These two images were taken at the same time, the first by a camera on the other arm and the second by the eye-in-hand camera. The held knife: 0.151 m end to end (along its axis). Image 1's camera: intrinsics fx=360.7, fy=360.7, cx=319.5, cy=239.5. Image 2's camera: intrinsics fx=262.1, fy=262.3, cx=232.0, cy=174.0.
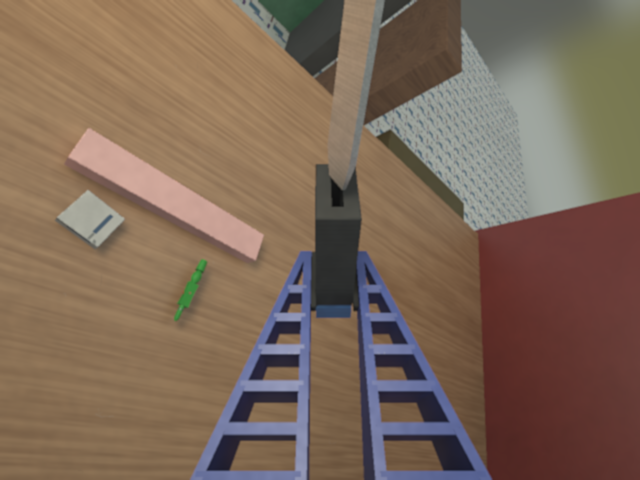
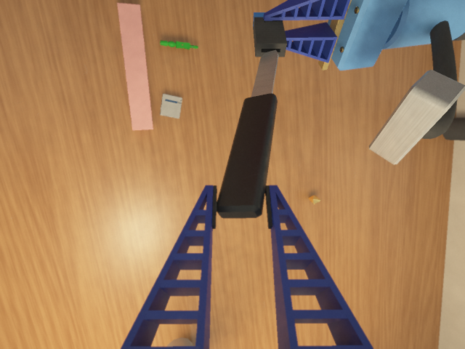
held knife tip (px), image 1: [337, 182]
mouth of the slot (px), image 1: [336, 188]
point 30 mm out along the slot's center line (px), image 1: [341, 78]
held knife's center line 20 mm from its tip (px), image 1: [347, 107]
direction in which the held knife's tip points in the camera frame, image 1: [-0.10, 0.81, 0.58]
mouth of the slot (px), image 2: [270, 50]
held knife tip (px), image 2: [270, 51]
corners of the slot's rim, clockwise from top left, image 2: [261, 48], [280, 48], [280, 52], [261, 52]
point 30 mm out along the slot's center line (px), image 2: [274, 74]
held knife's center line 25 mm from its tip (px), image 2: [267, 68]
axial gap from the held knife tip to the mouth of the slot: 1.9 mm
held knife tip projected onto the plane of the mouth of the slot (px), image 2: [270, 50]
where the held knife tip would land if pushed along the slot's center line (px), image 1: [336, 187]
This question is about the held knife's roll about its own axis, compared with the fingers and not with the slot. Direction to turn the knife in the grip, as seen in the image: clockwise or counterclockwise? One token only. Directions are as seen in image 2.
clockwise
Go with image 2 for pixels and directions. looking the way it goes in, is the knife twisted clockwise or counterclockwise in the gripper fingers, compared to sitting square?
counterclockwise
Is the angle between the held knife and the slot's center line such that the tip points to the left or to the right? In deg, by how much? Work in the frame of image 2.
9° right
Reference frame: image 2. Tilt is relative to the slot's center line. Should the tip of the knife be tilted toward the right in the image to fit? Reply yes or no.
no
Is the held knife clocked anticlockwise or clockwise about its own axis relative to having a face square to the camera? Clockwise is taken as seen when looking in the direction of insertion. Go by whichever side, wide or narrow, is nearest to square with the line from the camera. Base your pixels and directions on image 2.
anticlockwise
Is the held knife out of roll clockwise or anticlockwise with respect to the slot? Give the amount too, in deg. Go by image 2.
21° anticlockwise
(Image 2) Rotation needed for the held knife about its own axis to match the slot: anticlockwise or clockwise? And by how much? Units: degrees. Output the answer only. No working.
21° clockwise
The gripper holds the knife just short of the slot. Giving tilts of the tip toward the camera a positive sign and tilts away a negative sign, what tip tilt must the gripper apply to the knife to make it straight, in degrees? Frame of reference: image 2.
+9°
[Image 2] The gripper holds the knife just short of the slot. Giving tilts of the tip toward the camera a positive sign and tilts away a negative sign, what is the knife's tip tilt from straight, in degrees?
-9°
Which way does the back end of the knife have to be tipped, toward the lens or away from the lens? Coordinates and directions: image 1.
Toward the lens
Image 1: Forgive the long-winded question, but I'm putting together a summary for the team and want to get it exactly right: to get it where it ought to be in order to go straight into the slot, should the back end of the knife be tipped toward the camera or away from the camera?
Toward
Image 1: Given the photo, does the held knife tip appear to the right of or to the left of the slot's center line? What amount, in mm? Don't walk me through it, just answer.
0.0 mm
